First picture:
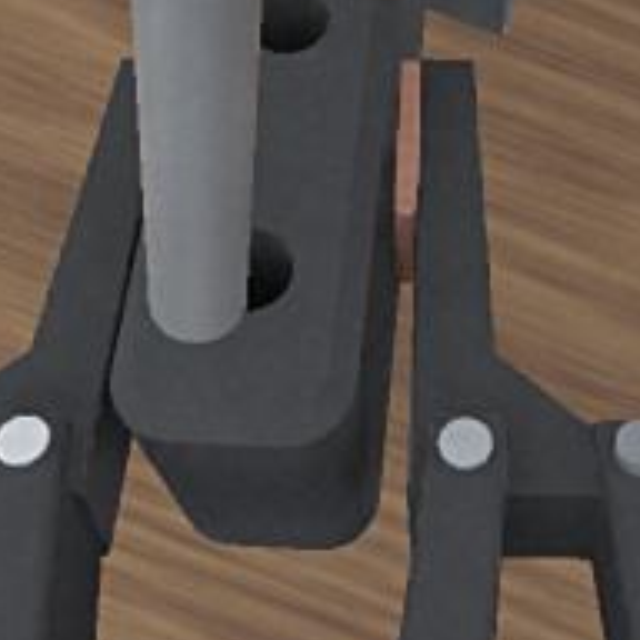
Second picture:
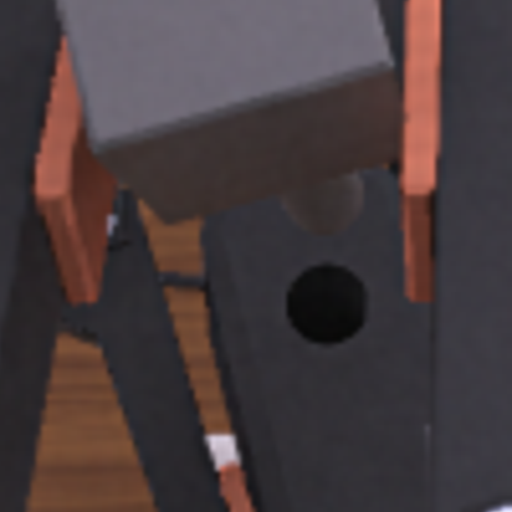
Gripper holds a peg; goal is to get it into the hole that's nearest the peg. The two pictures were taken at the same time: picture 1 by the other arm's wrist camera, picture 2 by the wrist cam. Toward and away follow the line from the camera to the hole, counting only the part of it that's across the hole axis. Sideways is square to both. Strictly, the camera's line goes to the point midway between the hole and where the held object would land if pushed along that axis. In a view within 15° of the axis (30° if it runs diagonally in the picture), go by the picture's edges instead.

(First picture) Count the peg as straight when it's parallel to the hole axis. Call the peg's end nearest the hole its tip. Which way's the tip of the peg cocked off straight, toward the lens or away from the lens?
Toward
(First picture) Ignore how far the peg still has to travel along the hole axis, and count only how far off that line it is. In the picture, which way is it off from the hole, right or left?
left
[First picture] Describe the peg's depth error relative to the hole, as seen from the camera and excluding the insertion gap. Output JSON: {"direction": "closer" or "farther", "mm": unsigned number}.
{"direction": "closer", "mm": 6}
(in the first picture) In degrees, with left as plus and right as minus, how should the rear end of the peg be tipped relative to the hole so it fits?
+11°
